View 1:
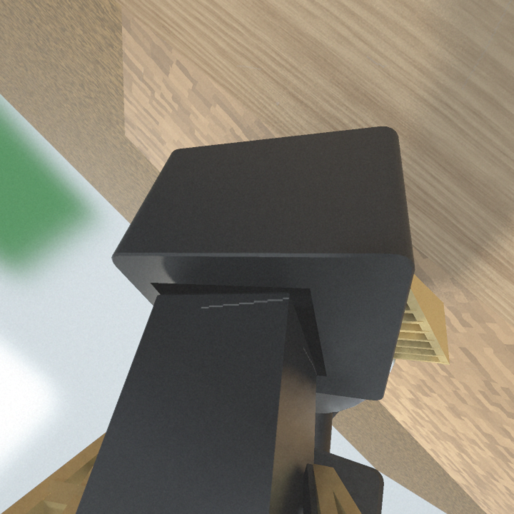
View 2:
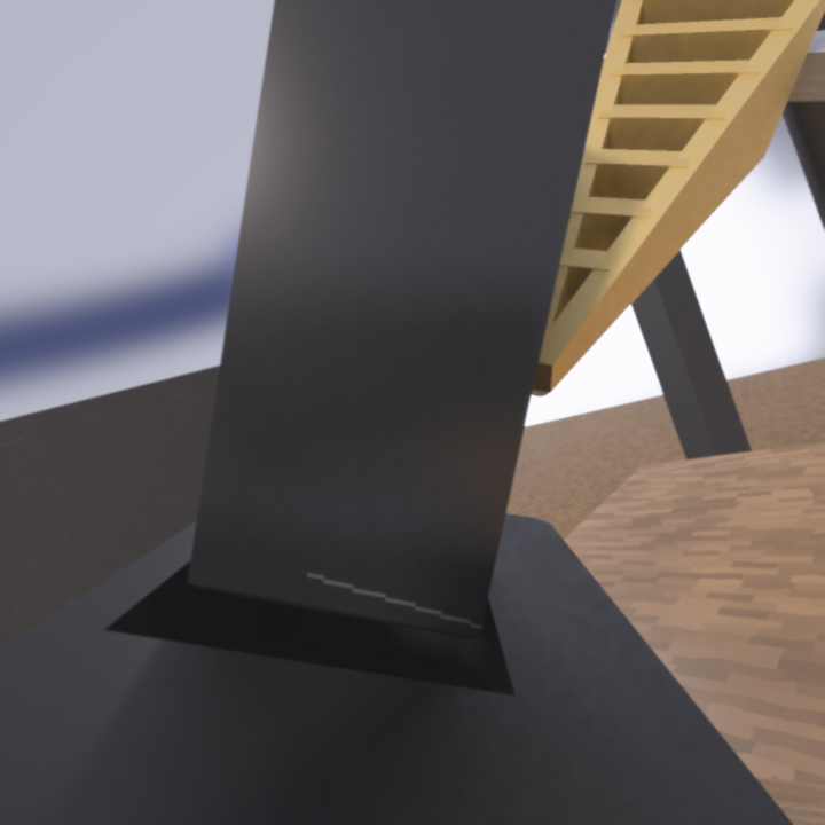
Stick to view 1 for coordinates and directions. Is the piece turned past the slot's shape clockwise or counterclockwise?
counterclockwise
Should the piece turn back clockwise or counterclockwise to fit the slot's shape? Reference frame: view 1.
clockwise
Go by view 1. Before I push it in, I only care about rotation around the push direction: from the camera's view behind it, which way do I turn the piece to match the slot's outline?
Clockwise
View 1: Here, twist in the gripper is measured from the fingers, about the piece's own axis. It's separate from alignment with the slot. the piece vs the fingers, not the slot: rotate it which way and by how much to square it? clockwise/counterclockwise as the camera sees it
clockwise, 21°
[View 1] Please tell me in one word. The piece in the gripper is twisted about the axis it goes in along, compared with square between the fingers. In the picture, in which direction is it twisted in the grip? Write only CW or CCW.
CCW
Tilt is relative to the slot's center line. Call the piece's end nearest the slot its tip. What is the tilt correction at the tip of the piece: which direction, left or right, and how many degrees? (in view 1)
Right, 3°
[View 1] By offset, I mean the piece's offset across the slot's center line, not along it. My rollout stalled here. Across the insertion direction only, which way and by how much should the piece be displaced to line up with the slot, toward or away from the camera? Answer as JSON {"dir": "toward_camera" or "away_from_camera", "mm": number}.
{"dir": "away_from_camera", "mm": 3.2}
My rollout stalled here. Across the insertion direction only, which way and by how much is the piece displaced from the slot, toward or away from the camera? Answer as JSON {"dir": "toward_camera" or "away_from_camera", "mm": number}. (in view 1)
{"dir": "toward_camera", "mm": 3.2}
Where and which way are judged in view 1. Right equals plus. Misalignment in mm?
-0.9 mm
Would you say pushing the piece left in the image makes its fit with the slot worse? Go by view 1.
Yes
